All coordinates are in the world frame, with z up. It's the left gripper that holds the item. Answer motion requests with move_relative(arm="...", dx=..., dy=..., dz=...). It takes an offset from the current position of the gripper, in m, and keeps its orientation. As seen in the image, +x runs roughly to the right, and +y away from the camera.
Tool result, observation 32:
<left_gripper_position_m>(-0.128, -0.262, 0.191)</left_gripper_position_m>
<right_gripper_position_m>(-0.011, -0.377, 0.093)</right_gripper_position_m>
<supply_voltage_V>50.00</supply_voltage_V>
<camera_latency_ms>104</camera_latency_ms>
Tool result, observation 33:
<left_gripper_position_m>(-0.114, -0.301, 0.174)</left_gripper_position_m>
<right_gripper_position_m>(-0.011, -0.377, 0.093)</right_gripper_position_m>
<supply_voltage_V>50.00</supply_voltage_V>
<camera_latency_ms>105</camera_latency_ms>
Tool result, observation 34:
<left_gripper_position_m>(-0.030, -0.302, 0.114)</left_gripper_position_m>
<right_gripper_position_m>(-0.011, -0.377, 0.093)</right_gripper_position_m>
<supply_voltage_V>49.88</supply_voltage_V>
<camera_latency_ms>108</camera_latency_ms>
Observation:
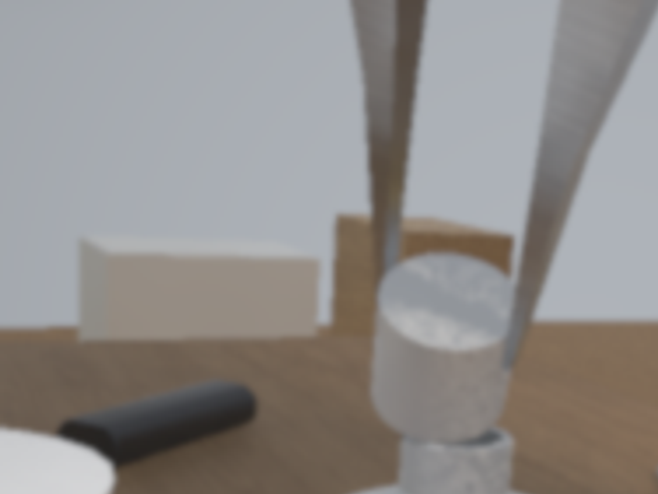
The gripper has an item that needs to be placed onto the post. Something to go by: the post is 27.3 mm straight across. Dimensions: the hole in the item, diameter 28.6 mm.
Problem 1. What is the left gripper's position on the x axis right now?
-0.030
